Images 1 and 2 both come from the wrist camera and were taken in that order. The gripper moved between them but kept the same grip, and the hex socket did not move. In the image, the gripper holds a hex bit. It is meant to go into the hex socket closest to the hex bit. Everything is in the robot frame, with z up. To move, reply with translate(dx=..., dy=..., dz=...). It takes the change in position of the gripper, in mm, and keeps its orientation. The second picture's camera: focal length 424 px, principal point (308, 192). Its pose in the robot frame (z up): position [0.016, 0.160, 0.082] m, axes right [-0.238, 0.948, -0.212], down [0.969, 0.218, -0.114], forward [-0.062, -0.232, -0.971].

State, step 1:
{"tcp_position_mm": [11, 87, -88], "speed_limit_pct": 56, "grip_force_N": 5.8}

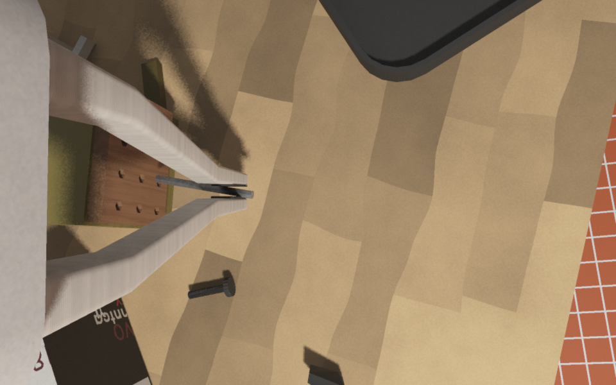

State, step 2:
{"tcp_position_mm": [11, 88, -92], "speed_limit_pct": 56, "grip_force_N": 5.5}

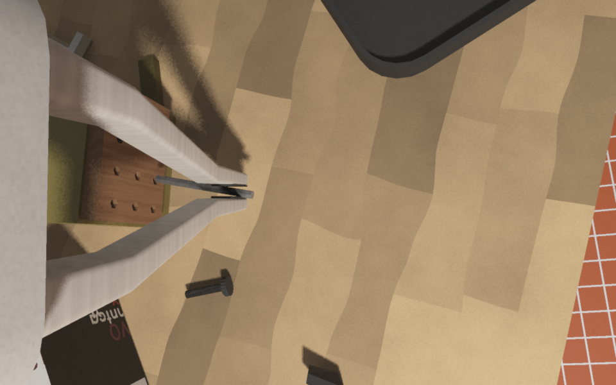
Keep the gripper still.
translate(dx=0, dy=0, dz=0)

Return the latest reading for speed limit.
56%

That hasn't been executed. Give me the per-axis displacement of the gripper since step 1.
[0, 1, -4]
